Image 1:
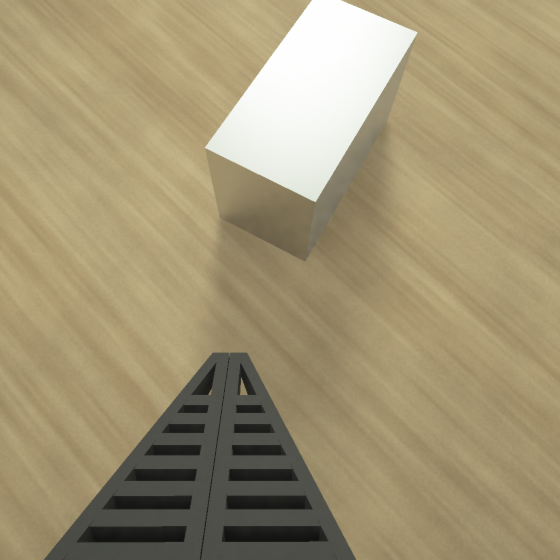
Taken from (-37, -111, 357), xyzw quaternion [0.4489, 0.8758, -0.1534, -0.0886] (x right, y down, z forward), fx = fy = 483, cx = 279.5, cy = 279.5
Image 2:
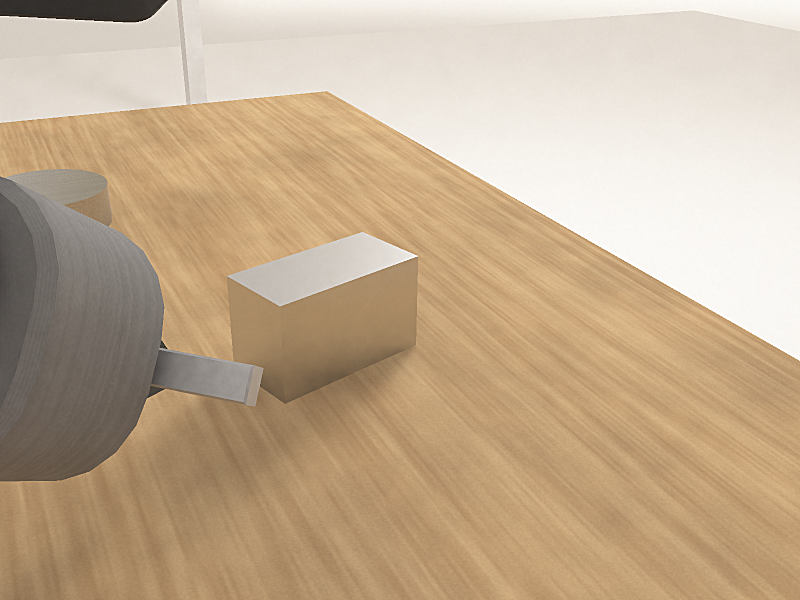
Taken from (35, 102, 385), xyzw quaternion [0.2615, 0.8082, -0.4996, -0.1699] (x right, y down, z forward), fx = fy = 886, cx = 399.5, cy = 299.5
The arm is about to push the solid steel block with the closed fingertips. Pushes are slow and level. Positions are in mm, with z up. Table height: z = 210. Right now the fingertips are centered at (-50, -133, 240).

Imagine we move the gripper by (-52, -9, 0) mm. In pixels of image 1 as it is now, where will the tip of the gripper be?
(319, 188)

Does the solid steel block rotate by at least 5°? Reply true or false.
true
